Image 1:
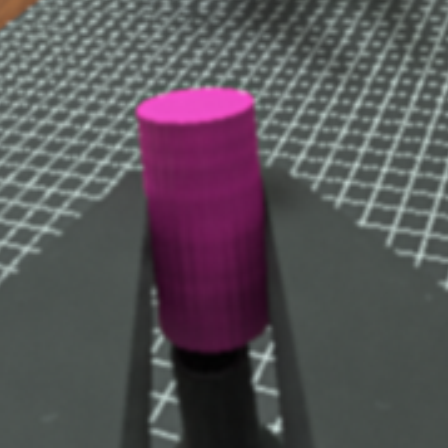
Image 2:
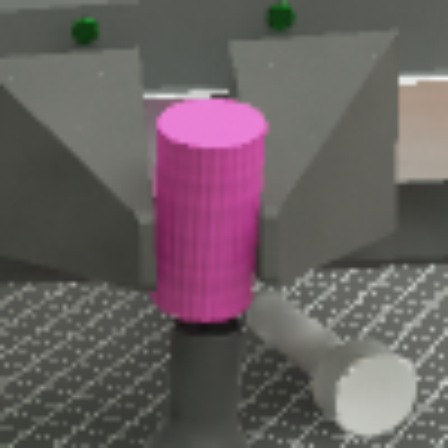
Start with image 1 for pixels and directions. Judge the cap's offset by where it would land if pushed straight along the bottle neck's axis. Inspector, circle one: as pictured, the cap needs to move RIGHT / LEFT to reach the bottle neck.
Left

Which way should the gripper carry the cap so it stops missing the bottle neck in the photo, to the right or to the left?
It should carry it to the left.

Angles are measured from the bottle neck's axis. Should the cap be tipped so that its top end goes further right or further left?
left

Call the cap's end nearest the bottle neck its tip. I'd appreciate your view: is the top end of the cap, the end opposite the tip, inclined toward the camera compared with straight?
No

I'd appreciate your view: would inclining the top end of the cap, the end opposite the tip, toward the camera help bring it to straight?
Yes
